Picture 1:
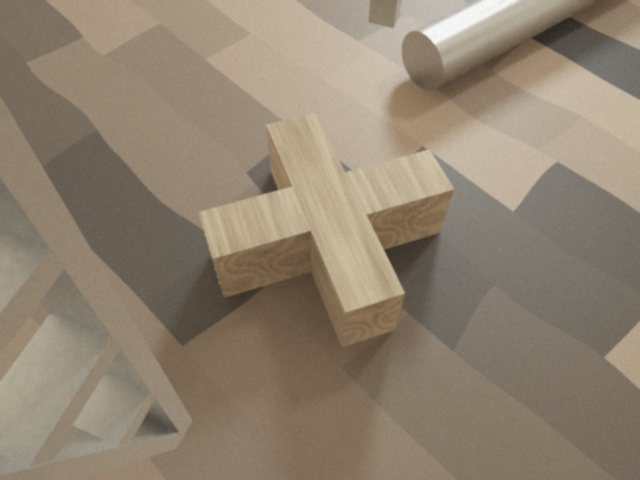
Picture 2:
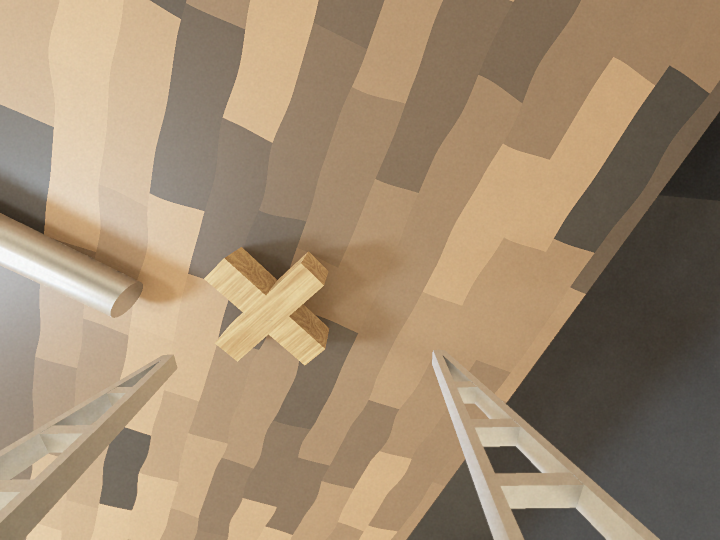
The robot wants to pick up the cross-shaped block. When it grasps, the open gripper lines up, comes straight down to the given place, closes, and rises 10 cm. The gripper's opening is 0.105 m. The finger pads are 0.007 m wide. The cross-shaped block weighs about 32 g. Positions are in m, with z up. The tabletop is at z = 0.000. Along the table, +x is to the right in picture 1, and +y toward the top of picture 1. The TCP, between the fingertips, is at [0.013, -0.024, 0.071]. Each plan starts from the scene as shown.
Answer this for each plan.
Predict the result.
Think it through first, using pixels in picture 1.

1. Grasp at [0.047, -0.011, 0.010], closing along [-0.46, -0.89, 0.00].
Open fingertips: [344, 425] and [475, 157]
Their height above the table: 0.010 m
Way in: clear.
The fingers overlap it by 0.014 m from their tips.
They only catch its edge, so the first finger pushes it aside.
Answer: A finger catches its edge, and pushes it aside.

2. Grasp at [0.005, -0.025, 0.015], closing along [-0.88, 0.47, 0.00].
Open fingertips: [131, 232] and [451, 388]
Their height above the table: 0.015 m
Way in: clear.
The fingers overlap it by 0.009 m from their tips.
They only catch its edge, so the first finger pushes it aside.
Answer: A finger catches its edge, and pushes it aside.
